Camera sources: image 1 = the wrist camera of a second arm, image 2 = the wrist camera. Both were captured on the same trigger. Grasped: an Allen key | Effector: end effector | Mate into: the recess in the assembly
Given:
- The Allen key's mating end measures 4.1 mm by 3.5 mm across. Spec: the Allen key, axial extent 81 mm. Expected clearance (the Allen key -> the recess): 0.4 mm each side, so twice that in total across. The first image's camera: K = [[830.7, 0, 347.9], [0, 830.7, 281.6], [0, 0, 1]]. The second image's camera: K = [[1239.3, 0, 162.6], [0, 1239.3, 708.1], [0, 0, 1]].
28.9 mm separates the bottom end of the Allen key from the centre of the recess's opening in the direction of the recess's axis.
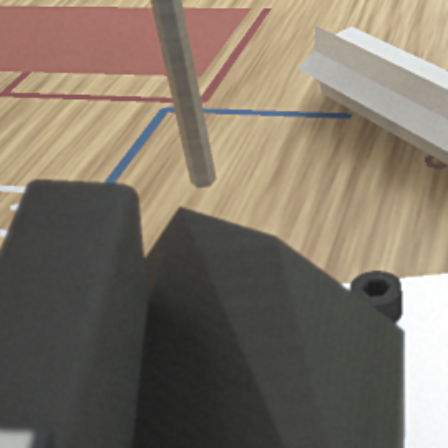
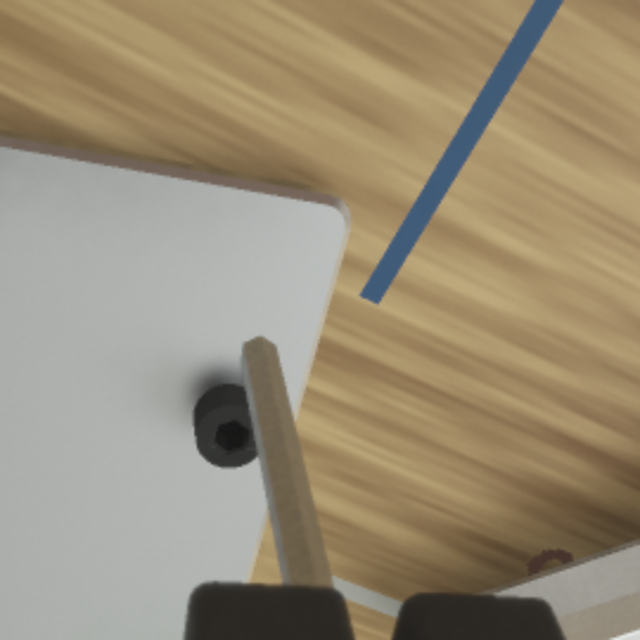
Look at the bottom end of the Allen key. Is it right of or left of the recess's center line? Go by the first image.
left

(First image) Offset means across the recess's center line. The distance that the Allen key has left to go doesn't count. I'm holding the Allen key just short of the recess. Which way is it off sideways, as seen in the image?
Left.

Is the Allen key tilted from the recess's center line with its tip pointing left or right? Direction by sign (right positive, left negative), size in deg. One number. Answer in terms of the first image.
0

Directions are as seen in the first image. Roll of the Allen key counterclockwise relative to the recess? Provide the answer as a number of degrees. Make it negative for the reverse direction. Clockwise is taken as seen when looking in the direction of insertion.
5

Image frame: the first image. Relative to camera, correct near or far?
Far

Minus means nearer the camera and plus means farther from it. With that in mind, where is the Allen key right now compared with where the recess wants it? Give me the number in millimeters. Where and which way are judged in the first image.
-3.8 mm

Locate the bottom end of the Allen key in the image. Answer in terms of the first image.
(203, 182)

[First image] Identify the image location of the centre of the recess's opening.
(375, 287)

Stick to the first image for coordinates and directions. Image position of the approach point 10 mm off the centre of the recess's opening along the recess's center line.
(373, 243)

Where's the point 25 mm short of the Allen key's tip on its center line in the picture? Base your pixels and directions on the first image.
(171, 27)

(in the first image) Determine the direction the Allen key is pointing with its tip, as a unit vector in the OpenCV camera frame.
[0.07, 0.77, 0.63]

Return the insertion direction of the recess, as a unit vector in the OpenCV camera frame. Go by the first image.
[0.07, 0.77, 0.63]

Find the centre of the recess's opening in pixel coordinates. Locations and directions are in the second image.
(231, 437)

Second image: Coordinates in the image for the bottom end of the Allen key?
(258, 352)

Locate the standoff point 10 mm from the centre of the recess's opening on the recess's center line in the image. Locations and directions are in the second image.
(237, 475)

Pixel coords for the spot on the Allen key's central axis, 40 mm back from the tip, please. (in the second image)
(305, 575)

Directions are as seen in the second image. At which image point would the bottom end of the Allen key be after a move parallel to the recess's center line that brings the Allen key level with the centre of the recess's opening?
(235, 245)

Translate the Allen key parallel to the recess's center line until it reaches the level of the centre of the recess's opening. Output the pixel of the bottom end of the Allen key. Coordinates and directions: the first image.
(232, 320)

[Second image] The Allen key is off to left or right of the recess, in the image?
Right

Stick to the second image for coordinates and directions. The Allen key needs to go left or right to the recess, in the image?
Left

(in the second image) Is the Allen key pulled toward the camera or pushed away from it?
pulled
